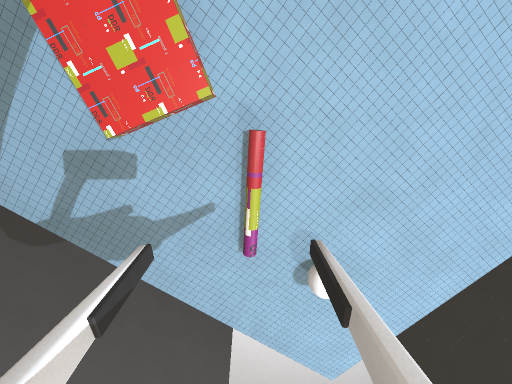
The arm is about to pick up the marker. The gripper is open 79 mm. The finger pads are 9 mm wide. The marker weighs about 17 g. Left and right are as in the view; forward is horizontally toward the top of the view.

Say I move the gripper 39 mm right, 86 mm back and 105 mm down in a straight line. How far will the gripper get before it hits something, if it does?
All the way
